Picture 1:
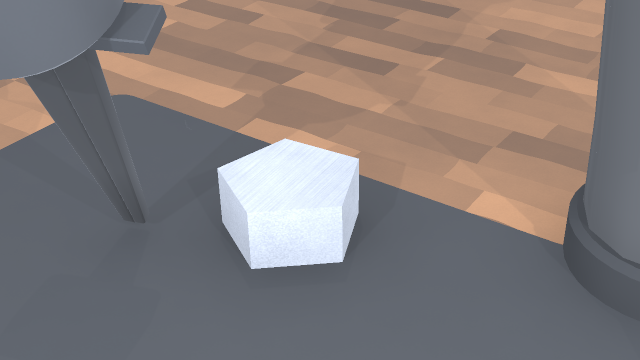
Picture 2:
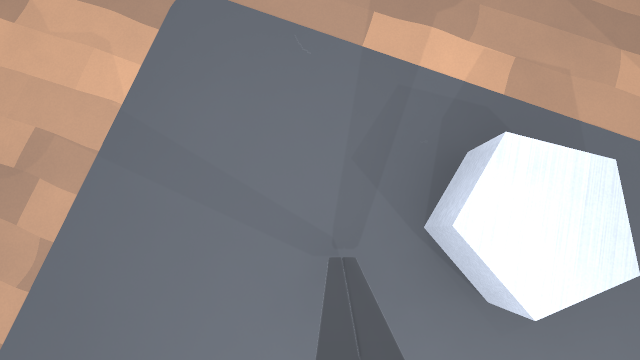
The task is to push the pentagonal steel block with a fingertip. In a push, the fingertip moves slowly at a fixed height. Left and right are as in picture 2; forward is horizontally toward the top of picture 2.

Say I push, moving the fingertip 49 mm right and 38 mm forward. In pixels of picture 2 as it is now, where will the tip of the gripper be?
(465, 163)

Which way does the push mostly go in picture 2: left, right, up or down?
right

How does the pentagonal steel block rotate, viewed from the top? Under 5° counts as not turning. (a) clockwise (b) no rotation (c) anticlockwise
a

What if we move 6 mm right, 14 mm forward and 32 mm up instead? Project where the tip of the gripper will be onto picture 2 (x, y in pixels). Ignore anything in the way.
(370, 221)
